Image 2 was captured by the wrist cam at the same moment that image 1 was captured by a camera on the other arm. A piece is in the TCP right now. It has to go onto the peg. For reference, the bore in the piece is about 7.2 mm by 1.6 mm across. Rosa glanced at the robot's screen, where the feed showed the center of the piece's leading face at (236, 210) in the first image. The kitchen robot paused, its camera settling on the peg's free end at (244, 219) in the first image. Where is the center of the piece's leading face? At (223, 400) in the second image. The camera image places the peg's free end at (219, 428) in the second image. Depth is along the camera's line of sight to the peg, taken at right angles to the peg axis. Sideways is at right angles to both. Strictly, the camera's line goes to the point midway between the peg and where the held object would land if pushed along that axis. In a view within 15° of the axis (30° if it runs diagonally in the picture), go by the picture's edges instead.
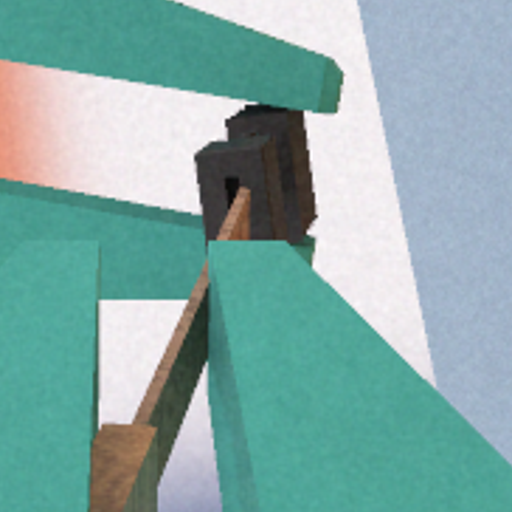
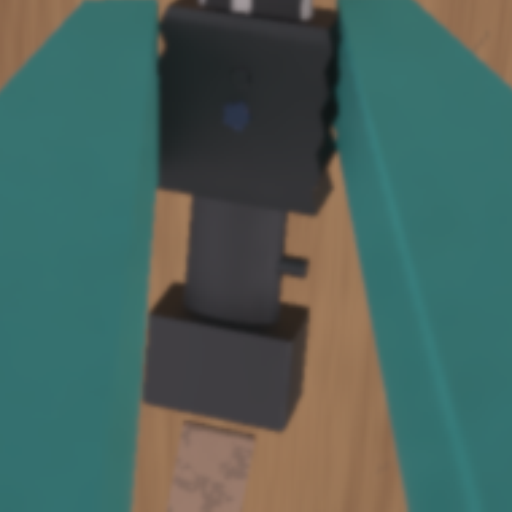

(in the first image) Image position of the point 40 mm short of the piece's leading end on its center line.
(286, 156)
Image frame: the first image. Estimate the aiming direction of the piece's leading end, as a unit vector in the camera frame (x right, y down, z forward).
[-0.23, 0.11, -0.97]
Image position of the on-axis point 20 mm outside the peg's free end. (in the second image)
(258, 227)
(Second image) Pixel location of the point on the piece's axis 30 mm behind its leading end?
(250, 78)
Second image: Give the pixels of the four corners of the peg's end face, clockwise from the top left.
(184, 417), (256, 433), (255, 439), (182, 424)
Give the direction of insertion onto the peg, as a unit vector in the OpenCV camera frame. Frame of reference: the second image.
[-0.18, 0.96, 0.21]
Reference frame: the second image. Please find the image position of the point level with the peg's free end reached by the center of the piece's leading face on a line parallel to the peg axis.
(216, 436)
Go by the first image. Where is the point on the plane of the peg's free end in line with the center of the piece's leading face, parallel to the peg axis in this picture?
(231, 220)
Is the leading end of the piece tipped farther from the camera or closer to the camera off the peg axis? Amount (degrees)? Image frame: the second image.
closer, 3°
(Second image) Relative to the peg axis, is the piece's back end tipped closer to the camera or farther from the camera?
farther
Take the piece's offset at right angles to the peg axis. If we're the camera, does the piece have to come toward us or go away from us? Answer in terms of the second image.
away from us
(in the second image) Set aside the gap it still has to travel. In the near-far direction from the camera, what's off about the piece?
It's too near the camera.
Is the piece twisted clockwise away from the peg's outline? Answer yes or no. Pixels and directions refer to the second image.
Yes
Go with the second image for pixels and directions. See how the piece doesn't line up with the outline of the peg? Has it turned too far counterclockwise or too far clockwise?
clockwise
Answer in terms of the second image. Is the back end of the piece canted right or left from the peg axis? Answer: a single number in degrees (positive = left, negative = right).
6
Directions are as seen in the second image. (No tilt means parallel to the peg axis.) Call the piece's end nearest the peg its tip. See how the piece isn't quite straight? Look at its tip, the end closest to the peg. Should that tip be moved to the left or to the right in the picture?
Left
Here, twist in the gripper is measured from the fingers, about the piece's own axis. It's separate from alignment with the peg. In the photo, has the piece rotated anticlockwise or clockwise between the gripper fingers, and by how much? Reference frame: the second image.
It has rotated 16° clockwise between the fingers.
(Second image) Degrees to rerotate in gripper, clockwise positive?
-16°
